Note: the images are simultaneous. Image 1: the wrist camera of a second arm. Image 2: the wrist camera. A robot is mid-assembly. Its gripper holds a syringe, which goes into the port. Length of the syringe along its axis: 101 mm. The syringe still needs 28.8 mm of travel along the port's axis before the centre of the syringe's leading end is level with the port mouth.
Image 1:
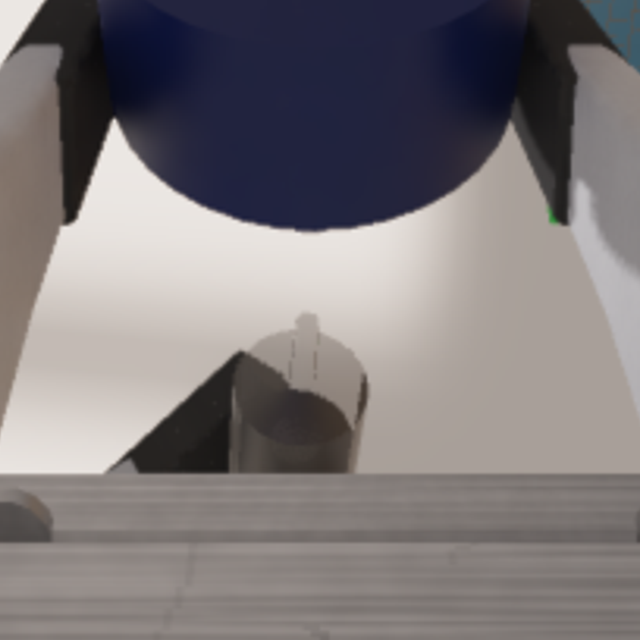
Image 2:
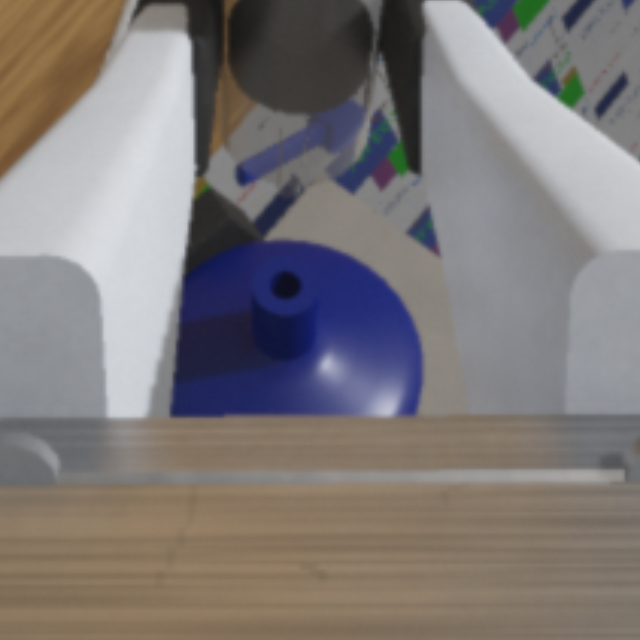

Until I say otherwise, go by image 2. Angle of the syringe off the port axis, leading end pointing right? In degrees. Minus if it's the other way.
-2
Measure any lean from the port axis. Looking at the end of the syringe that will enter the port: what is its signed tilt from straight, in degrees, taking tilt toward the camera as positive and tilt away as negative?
-3°
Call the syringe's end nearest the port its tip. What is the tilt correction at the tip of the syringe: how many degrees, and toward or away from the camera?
3° toward the camera
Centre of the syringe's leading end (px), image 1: [307, 321]
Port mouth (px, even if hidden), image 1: [310, 201]
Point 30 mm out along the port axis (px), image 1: [308, 326]
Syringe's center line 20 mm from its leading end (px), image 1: [300, 393]
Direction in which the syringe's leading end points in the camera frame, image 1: [0.06, -0.73, -0.69]
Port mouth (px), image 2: [285, 285]
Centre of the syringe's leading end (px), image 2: [289, 188]
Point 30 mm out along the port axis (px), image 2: [287, 183]
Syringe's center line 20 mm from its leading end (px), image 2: [294, 114]
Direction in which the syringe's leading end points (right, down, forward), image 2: [-0.01, 0.64, 0.77]
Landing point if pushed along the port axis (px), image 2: [286, 285]
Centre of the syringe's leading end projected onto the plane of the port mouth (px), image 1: [309, 200]
